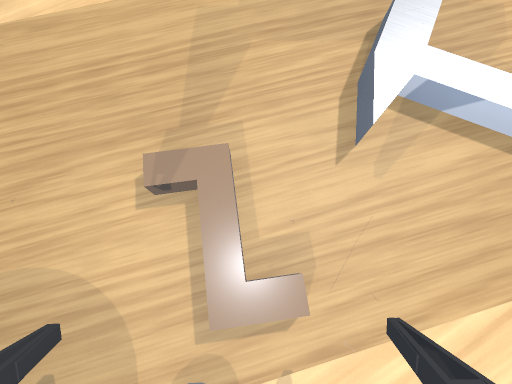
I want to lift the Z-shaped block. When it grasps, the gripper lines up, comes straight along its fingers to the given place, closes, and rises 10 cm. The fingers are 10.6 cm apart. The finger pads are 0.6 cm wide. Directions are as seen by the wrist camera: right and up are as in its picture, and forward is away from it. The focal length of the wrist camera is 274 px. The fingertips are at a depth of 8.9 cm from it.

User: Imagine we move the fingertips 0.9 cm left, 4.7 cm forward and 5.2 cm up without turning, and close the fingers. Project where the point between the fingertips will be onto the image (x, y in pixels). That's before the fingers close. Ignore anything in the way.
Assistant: [217, 176]

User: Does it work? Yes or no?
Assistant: No

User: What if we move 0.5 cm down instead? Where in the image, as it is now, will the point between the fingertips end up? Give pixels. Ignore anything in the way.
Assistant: [224, 345]

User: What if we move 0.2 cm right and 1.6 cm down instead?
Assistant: [232, 376]

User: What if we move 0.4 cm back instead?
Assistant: [223, 334]

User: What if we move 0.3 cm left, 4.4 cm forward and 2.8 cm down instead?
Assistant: [228, 341]
